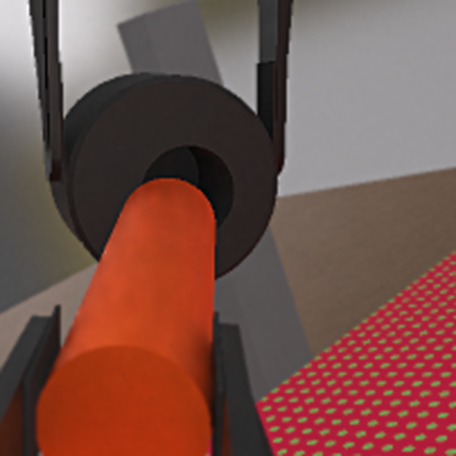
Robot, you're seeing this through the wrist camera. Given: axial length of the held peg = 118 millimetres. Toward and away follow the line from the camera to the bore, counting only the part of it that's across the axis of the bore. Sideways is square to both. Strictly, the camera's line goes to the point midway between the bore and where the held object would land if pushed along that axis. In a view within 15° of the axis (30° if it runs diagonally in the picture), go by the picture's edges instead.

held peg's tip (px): [167, 225]
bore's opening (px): [187, 193]
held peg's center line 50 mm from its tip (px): [154, 283]
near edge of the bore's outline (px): [147, 169]
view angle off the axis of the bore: 17°
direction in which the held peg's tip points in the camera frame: [0.09, -0.24, 0.97]
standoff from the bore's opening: 22 mm
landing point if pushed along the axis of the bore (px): [148, 211]
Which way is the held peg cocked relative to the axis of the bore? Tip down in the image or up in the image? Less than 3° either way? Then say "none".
up
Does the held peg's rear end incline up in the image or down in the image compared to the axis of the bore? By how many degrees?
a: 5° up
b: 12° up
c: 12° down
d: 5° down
c
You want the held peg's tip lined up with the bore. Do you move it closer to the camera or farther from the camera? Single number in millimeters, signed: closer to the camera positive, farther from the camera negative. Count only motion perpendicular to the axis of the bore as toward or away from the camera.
-7
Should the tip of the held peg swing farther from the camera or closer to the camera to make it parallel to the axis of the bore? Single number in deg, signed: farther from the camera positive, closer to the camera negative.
-12
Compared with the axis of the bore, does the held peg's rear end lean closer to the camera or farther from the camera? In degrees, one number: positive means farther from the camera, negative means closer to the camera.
-12
